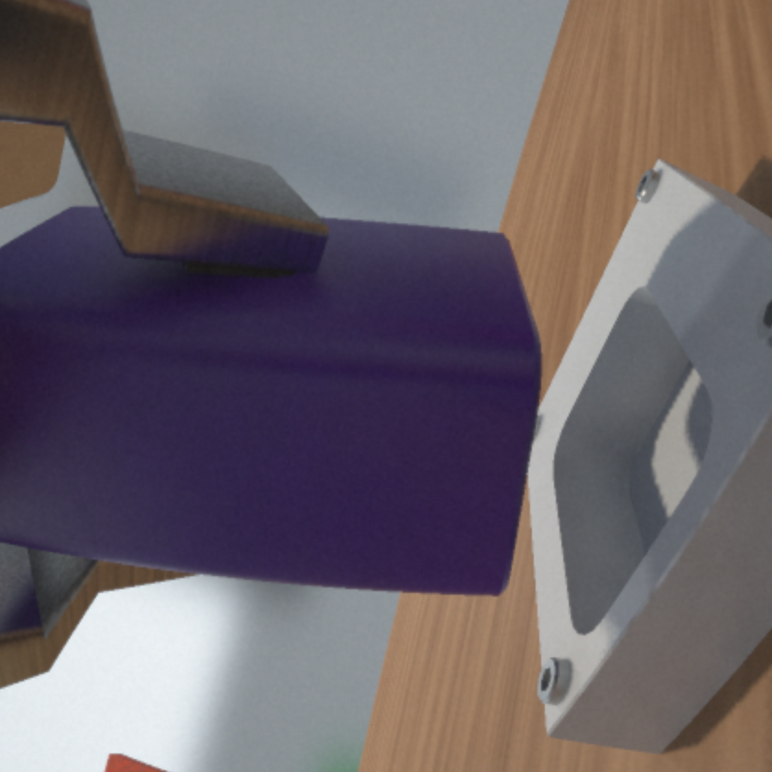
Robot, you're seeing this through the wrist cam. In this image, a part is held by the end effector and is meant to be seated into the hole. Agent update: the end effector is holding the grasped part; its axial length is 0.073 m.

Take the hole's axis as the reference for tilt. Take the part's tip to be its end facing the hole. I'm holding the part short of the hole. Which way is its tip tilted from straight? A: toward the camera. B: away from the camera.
A
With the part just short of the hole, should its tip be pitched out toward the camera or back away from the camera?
Back away from the camera
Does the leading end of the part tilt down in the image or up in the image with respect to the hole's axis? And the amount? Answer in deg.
up, 15°
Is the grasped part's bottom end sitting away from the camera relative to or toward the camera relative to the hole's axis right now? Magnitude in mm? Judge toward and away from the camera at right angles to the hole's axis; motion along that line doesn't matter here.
toward, 0.7 mm
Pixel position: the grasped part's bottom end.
[504, 396]
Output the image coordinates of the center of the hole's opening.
[613, 442]
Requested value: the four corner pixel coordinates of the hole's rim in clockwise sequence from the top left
[638, 274], [727, 424], [575, 658], [549, 451]
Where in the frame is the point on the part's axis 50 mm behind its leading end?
[156, 369]
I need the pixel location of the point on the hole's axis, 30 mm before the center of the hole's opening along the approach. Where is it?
[417, 374]
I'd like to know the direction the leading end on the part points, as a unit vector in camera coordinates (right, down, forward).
[0.98, 0.08, 0.18]
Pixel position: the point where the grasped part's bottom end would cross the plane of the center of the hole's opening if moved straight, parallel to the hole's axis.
[617, 435]
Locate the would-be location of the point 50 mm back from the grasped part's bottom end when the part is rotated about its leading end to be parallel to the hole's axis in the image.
[170, 275]
